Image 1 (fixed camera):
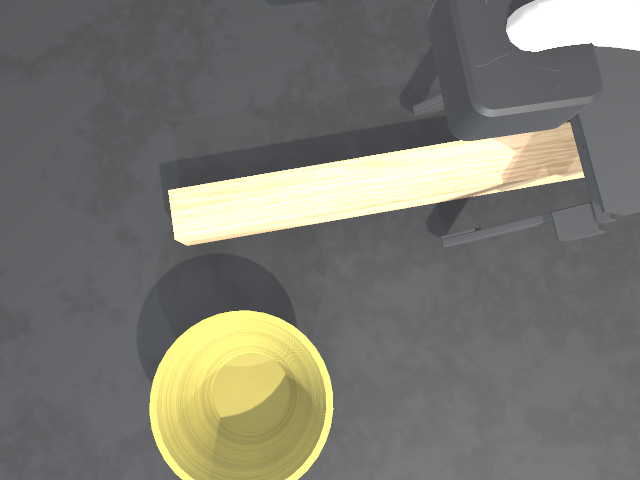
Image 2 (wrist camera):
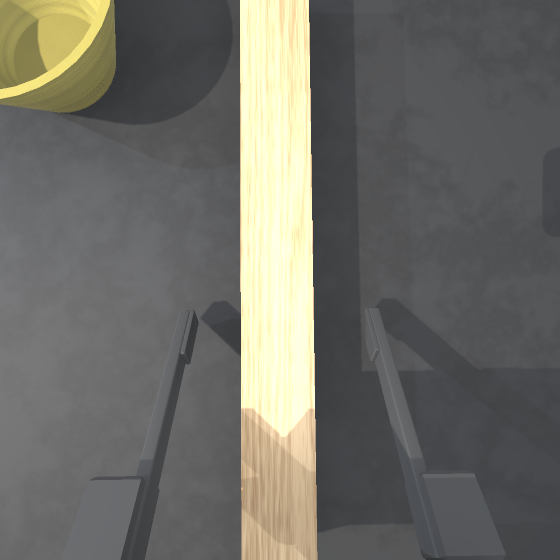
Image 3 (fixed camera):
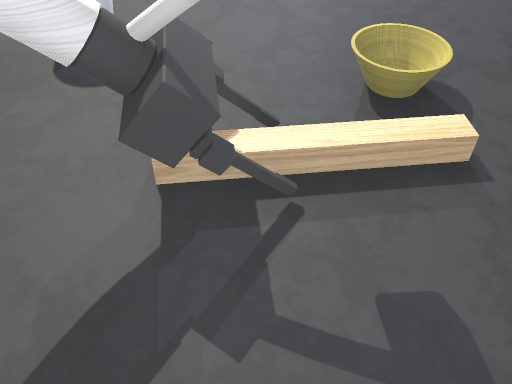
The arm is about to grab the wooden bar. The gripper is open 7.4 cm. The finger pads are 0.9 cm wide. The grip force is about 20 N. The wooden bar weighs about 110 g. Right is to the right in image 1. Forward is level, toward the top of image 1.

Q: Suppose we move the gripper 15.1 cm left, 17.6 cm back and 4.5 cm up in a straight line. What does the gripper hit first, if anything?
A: The wooden bar
